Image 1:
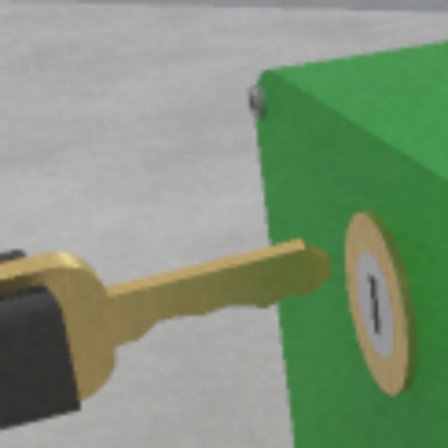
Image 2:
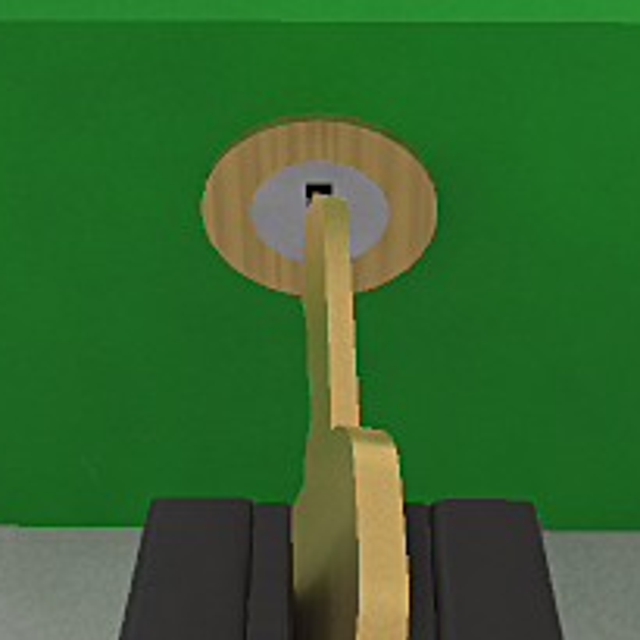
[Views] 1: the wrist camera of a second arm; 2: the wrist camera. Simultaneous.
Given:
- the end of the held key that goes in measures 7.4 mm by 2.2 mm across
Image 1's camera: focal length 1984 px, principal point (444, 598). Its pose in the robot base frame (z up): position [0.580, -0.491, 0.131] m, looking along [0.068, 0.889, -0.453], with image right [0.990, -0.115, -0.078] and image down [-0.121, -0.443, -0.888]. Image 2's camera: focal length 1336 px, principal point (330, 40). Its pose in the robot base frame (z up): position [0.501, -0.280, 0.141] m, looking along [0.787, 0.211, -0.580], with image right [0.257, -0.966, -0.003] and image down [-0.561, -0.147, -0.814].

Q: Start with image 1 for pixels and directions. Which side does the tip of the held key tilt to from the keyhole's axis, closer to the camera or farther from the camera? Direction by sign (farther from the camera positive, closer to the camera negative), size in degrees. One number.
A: +1
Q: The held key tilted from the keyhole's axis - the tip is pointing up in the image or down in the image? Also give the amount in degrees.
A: 3° up
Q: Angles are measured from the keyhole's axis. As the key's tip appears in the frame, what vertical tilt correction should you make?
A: Tip tilted down
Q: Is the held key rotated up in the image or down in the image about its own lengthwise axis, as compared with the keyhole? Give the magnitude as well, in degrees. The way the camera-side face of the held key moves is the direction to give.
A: 17° down
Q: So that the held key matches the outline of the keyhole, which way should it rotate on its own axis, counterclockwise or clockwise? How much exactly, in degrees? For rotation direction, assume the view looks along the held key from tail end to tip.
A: 17° counterclockwise
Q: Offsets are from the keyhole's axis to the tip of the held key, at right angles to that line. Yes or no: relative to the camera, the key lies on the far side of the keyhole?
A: No
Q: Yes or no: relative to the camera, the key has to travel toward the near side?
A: No
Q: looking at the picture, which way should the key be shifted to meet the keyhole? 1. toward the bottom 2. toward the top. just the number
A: 1
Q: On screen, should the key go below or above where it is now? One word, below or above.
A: below
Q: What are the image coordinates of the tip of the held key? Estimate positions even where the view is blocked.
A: (327, 263)
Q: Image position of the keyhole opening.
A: (375, 304)
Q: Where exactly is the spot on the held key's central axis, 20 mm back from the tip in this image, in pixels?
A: (171, 302)
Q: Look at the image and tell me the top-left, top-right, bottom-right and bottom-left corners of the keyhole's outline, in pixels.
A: (369, 272), (375, 277), (381, 336), (375, 331)
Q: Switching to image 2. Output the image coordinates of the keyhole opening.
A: (319, 213)
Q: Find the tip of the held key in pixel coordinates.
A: (322, 203)
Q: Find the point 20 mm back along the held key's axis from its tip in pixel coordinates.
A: (328, 385)
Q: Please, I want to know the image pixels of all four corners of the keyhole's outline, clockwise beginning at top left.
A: (306, 183), (331, 183), (332, 242), (307, 242)
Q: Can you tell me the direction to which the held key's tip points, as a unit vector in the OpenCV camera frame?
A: [-0.03, -0.62, 0.79]
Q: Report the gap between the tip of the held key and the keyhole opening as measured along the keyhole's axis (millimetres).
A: 5.7
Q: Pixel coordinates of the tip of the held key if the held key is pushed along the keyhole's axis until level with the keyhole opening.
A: (323, 161)
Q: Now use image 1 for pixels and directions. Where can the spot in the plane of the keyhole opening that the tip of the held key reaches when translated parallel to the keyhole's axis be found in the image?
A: (371, 255)
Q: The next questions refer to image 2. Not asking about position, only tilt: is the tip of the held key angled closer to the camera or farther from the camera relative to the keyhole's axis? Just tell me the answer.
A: closer
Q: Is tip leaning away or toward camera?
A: toward
